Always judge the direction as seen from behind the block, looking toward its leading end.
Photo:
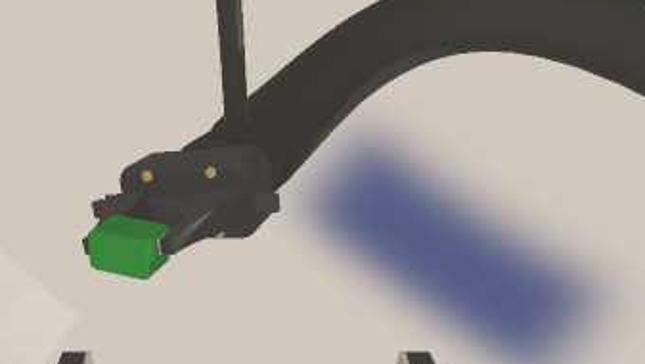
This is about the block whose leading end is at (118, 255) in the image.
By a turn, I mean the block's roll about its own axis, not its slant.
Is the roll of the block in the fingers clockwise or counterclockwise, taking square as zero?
Counterclockwise
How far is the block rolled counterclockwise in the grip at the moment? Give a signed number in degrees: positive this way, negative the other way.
11.7
